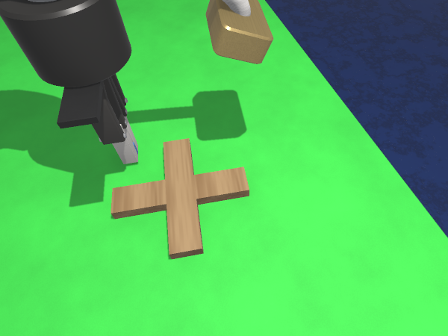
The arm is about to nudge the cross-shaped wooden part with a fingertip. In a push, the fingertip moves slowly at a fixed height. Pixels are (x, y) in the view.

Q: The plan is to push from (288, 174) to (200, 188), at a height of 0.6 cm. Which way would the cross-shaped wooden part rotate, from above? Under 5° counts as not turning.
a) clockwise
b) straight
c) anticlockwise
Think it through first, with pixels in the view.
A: In the view, it goes mostly left.
The center of mass is at (181, 192).
The push's line passes through the center of mass.
Pushing left, through the center of mass, slides it with almost no turn.
Answer: b
